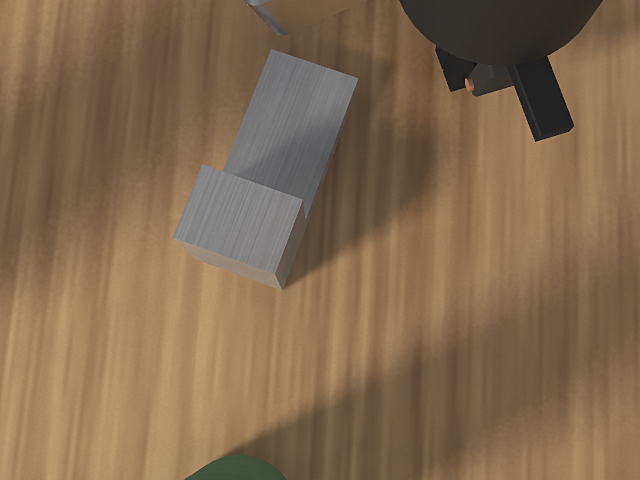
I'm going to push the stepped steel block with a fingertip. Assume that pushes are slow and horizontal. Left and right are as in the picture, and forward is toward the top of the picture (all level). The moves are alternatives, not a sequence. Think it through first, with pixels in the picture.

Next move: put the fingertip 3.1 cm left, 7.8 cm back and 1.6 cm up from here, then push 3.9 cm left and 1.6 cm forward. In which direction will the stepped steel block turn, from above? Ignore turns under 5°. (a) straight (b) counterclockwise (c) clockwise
Center of mass: [262, 194]
Path: [381, 257] to [268, 212]
Looking along the push, its line passes 0.6 cm left of the center of mass.
Pushing on the left turns it clockwise.
Answer: c

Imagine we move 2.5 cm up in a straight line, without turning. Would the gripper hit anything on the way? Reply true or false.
Path of the gripper's tip: [456, 66] to [468, 37]
Height above the table: 0.4 cm to 2.9 cm
Nothing is in the way.
Answer: false

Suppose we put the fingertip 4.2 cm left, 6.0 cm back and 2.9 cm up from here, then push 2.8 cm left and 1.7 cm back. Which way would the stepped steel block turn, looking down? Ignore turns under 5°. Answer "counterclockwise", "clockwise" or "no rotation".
Center of mass: [262, 194]
Path: [352, 200] to [267, 249]
Looking along the push, its line passes 2.2 cm left of the center of mass.
Pushing on the left turns it clockwise.
Answer: clockwise
